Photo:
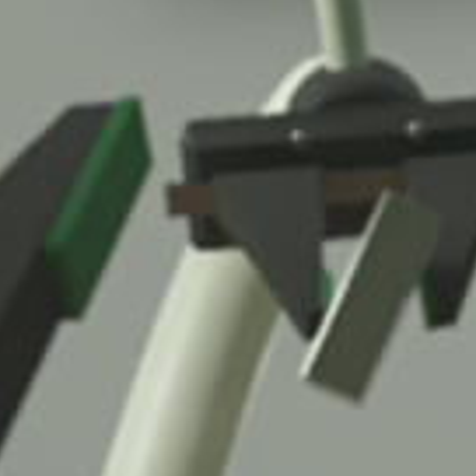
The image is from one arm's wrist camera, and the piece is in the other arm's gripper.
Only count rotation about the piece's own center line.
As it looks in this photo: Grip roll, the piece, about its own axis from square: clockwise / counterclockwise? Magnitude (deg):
clockwise, 29 degrees

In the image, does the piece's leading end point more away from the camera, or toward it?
toward

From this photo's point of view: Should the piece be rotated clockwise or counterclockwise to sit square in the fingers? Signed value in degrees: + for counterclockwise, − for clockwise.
29

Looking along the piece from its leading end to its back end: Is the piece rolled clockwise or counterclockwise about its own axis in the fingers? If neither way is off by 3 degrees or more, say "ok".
clockwise

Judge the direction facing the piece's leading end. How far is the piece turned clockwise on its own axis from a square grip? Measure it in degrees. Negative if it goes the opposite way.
29
